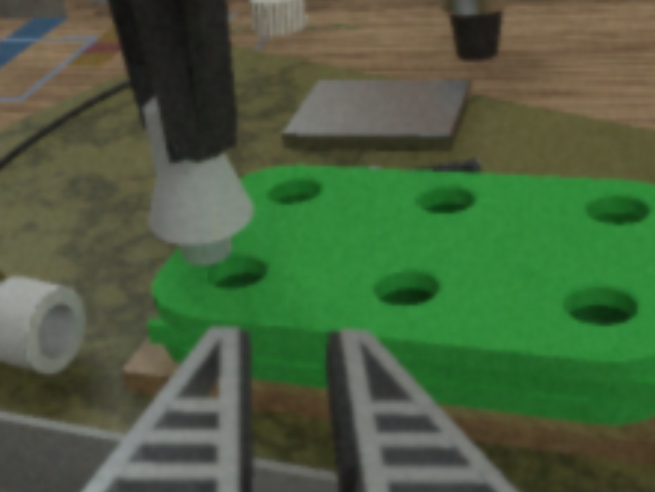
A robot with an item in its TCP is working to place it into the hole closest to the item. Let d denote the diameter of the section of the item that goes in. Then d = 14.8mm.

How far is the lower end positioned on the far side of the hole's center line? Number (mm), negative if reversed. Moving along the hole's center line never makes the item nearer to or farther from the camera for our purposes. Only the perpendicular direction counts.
11.3
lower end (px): (206, 251)
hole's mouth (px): (236, 270)
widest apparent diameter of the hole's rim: 60 px
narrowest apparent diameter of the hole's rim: 31 px
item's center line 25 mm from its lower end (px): (194, 176)
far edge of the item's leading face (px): (204, 237)
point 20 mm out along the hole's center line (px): (226, 207)
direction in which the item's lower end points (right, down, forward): [0.11, 0.83, 0.55]
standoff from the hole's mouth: 1.4 mm
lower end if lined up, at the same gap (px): (236, 266)
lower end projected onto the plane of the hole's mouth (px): (207, 255)
